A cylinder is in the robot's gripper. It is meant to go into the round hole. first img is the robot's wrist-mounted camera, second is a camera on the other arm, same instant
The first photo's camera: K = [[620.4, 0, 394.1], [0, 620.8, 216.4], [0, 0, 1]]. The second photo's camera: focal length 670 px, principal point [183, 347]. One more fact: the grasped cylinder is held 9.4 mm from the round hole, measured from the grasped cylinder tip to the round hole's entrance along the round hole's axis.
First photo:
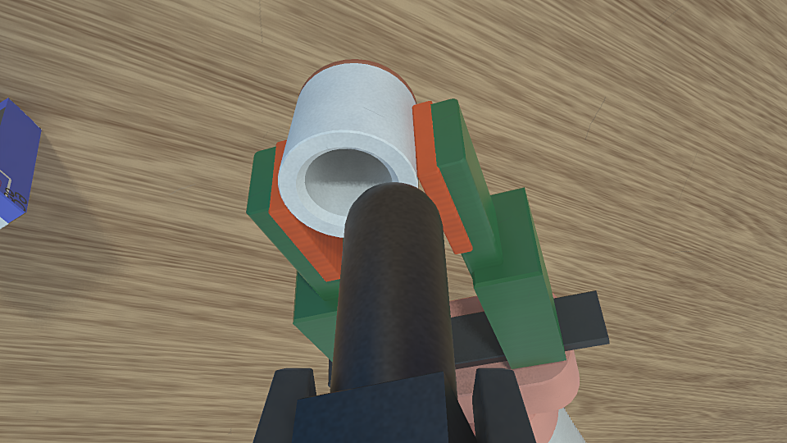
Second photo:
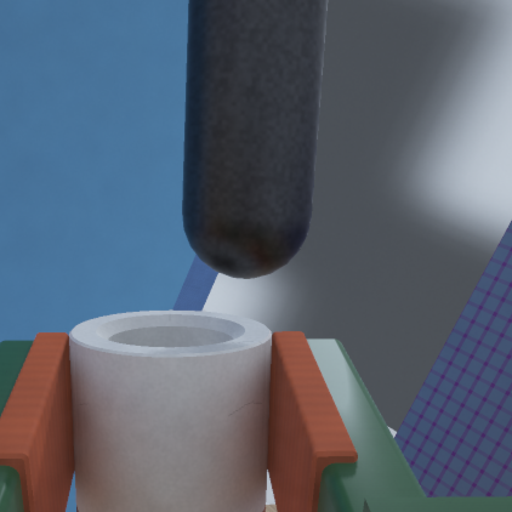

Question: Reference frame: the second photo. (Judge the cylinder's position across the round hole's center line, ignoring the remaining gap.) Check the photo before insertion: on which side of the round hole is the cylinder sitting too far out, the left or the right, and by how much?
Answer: The right, 13 mm

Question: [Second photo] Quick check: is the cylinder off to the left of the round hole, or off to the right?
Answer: It's off to the right.

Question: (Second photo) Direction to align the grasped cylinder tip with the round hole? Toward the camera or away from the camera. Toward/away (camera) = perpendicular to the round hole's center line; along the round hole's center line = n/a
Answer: toward

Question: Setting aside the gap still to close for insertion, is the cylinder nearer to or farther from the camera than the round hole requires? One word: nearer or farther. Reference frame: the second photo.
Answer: farther

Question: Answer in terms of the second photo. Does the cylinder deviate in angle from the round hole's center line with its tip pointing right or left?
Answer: left

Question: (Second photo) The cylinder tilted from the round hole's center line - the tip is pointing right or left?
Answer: left

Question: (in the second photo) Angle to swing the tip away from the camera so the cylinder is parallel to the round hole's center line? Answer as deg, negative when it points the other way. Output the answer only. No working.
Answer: 0.7

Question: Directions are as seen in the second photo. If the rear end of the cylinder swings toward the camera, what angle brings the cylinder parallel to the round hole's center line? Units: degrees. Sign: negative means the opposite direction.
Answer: 0.7
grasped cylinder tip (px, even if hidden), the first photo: [393, 200]
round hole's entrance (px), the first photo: [348, 189]
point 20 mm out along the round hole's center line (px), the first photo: [341, 243]
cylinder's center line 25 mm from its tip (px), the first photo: [393, 275]
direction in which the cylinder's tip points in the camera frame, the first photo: [0.00, -0.66, 0.75]
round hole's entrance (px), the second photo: [170, 329]
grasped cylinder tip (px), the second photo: [242, 277]
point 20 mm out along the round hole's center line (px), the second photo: [170, 217]
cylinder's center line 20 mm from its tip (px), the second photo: [249, 161]
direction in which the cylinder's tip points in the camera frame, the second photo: [-0.03, 0.97, 0.24]
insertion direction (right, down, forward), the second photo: [0.00, 0.97, 0.25]
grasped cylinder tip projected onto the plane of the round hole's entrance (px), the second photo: [241, 328]
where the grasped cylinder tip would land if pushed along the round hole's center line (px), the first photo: [394, 175]
